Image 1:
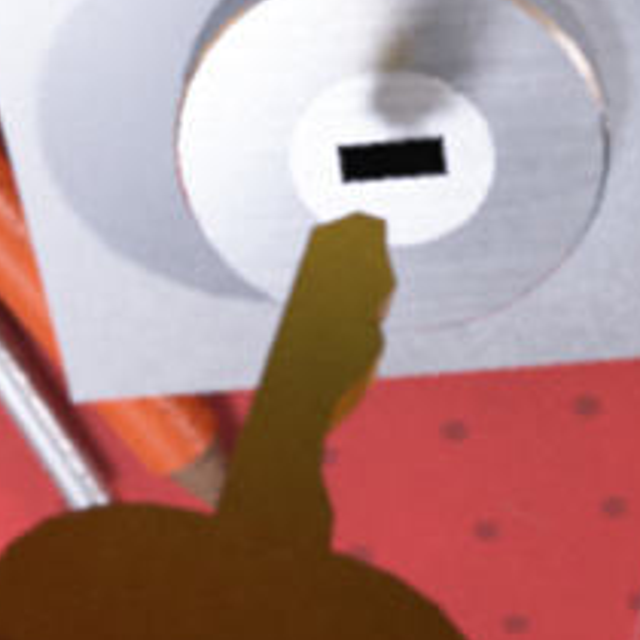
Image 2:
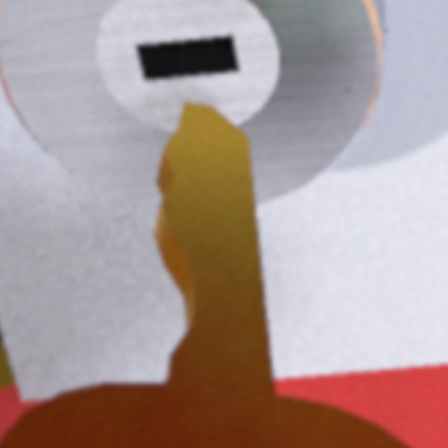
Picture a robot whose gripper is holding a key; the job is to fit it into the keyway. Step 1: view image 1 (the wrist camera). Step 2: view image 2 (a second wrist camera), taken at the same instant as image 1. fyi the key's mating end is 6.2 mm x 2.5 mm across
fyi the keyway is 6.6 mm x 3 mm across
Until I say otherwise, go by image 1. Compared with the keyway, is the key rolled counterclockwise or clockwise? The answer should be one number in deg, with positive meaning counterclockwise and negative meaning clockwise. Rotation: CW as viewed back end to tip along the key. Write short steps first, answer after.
Across its tip, its midline runs from (352, 226) to (383, 235)
Matched to the keyway, that would run from (352, 231) to (383, 230)
So it's rolled about 21° clockwise
Final answer: -21

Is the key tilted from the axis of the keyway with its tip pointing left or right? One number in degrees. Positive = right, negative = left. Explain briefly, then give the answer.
Tip at (367, 230)
30 mm back along its center line: (260, 579)
If it were straight, that would be at (345, 583)
The difference has a component of 85.7 px left
At about 21.29 px/mm, that's 85.7 / 21.29 = 4.0 mm
Its back end leans asin(4.0 / 30) = 8° that way, so its tip points right
Final answer: +8

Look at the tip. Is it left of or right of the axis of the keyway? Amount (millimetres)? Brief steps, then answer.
Tip at (367, 230), keyway at (392, 159)
Gap along the axis ≈ 7.6 mm
Pushed straight in, it lands at (372, 160)
Its miss has a component of 19.8 px left
Scale that way ≈ 16.69 px/mm
Offset = 19.8 / 16.69 = 1.2 mm
Final answer: 1.2 mm left

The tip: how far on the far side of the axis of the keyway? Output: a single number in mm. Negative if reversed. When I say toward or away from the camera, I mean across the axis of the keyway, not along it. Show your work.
Image 1: tip at (367, 230), keyway at (392, 159)
Image 2: tip at (194, 119), keyway at (188, 57)
Let g be the gap along the axis, d the offset away from image 1's camera, and s the offset to the right in image 1
s ≈ -1.2 mm
In image 1 it looks 4.1 mm out along the axis: 0.53 g + 0.85 d + 0.01 s = 4.1
In image 2 it looks 3.8 mm out along the axis: 0.54 g - 0.83 d + 0.15 s = 3.8
Solving: g = 7.6 mm, d = 0.1 mm
Final answer: +0.1
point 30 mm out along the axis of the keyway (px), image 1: (376, 478)
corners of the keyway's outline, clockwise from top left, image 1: (334, 143), (444, 133), (449, 176), (340, 185)
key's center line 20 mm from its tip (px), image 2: (208, 314)
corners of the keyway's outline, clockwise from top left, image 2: (135, 43), (233, 34), (240, 71), (143, 81)
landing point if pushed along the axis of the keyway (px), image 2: (205, 56)

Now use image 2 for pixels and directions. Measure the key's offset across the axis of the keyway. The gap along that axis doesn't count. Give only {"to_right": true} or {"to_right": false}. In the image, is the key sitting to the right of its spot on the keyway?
{"to_right": true}

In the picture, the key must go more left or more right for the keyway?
More left
